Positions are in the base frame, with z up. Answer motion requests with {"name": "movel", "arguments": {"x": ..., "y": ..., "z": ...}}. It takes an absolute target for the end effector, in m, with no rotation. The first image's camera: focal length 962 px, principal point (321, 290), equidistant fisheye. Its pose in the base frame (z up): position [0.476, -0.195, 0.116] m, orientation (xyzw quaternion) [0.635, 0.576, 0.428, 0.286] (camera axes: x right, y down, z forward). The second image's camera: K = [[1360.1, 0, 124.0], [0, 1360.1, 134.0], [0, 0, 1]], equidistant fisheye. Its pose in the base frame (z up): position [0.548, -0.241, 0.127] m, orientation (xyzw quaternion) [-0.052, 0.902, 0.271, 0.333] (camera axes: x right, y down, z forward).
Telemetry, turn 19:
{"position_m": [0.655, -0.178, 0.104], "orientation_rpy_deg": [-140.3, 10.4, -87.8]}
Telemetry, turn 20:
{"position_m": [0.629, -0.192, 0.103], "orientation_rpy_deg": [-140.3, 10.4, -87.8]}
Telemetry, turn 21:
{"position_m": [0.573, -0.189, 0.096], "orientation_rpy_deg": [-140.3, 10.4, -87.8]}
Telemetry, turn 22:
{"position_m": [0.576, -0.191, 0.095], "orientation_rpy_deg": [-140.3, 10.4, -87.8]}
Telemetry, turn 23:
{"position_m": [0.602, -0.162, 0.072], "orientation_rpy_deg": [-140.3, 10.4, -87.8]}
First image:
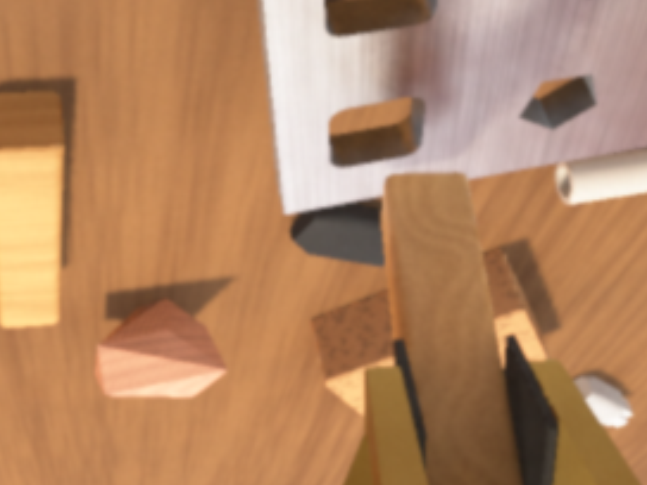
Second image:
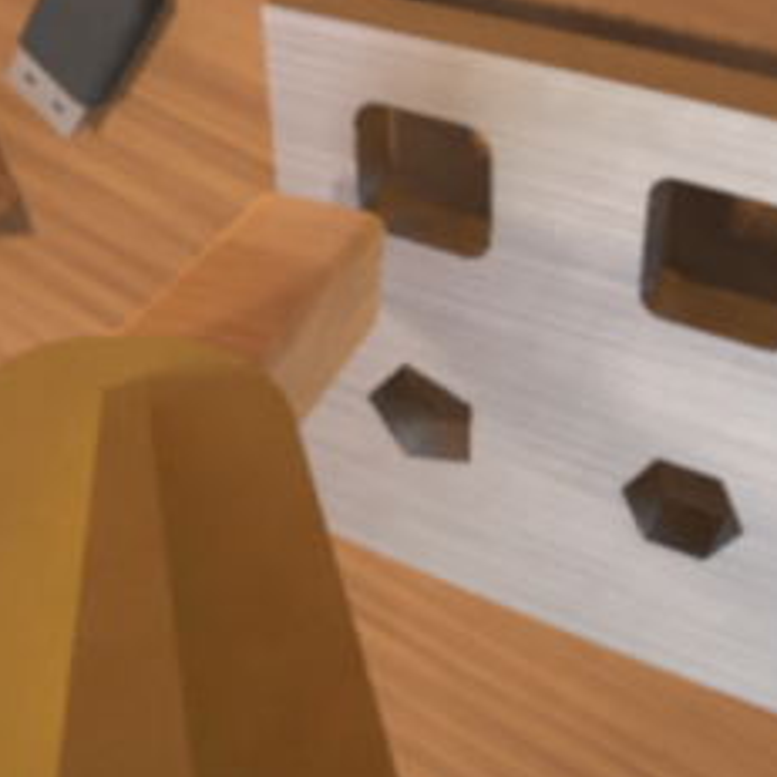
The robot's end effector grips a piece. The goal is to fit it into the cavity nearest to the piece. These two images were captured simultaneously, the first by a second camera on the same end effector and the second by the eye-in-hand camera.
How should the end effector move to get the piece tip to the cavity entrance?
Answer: {"name": "movel", "arguments": {"x": 0.596, "y": -0.168, "z": 0.061}}

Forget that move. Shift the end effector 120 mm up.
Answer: {"name": "movel", "arguments": {"x": 0.602, "y": -0.162, "z": 0.192}}

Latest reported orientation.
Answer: [-140.3, 10.4, -87.8]
